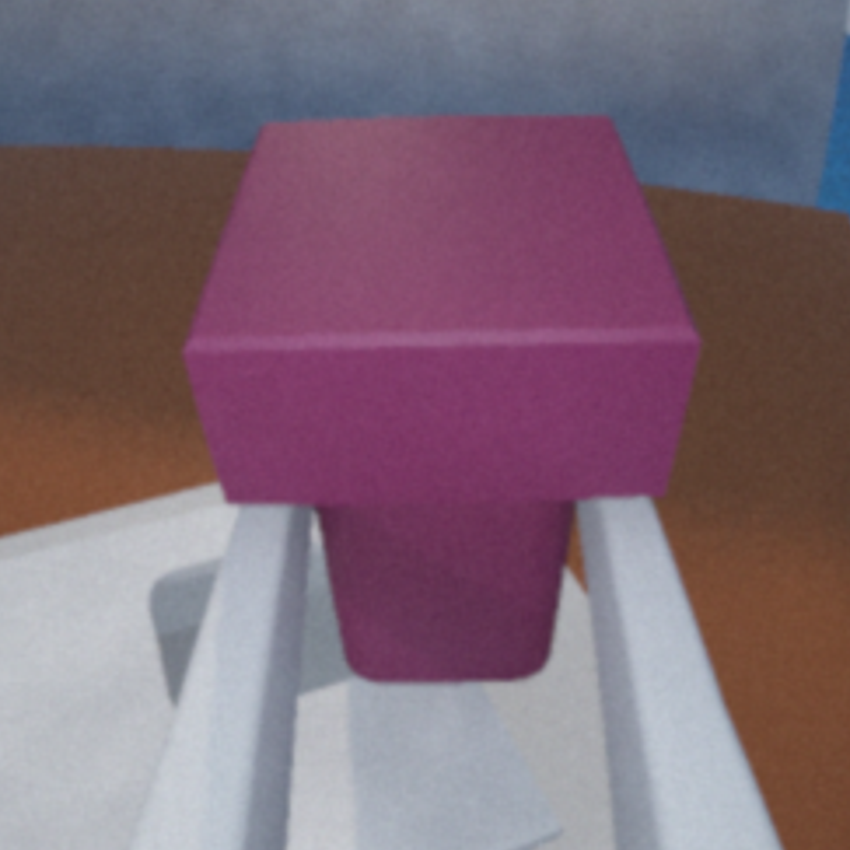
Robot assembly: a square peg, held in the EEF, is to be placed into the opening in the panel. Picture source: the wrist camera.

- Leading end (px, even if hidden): (446, 598)
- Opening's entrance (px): (253, 622)
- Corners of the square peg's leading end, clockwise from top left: (356, 525), (534, 522), (549, 678), (346, 682)
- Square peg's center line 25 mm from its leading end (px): (445, 516)
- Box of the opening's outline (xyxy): [142, 530, 381, 730]
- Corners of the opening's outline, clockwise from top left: (142, 577), (319, 530), (381, 670), (176, 730)
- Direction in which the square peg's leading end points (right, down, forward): [0.03, 0.75, 0.66]
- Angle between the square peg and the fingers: 90°
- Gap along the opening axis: 4 mm
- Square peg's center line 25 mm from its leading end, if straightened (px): (446, 505)
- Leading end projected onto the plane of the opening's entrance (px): (447, 611)

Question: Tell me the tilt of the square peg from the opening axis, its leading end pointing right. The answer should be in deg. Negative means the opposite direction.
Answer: 1

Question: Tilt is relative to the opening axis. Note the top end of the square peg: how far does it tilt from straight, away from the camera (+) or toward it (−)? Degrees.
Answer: -5°

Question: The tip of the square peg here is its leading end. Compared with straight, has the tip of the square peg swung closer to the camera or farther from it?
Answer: farther

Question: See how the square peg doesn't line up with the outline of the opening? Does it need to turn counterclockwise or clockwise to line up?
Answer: counterclockwise

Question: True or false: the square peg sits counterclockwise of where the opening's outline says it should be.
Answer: False.
